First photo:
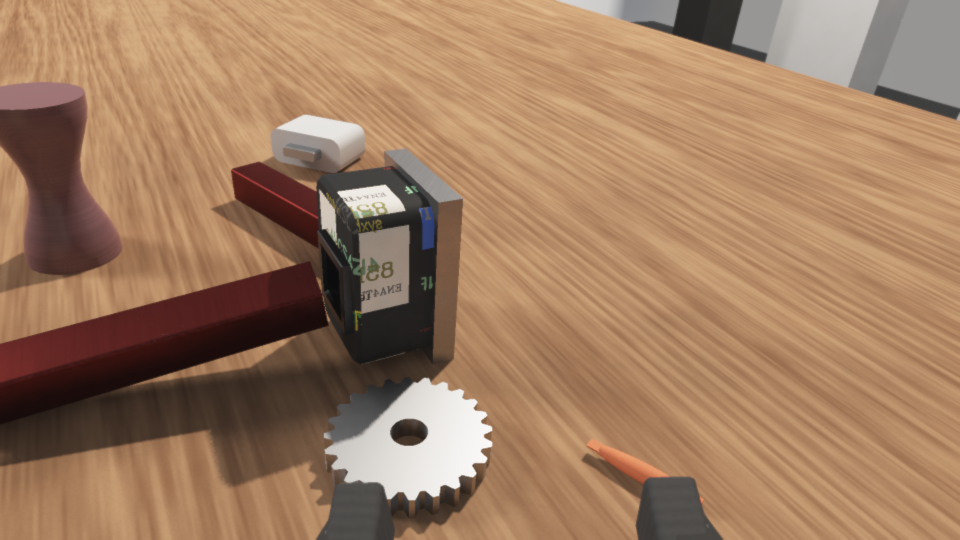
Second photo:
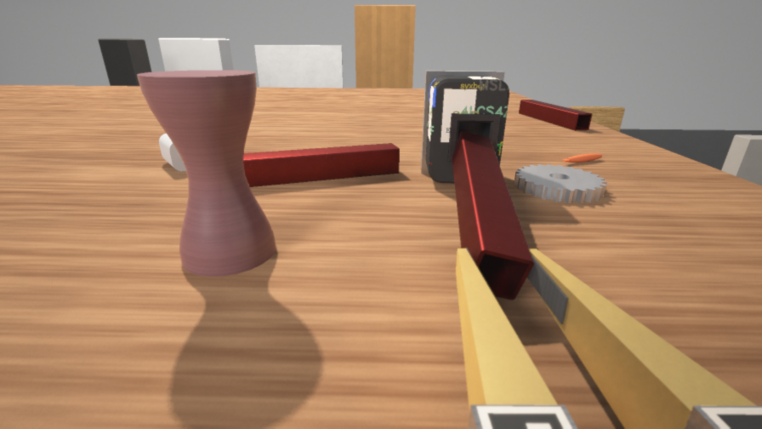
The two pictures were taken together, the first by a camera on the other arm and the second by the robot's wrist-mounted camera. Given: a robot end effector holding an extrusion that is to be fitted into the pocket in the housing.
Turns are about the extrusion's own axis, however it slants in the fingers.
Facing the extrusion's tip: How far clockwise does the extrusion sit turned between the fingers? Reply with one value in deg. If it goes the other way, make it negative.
-11

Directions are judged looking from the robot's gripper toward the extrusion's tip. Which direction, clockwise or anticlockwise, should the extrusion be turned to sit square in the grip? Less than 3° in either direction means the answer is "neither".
anticlockwise

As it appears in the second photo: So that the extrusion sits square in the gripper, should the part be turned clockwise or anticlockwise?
anticlockwise
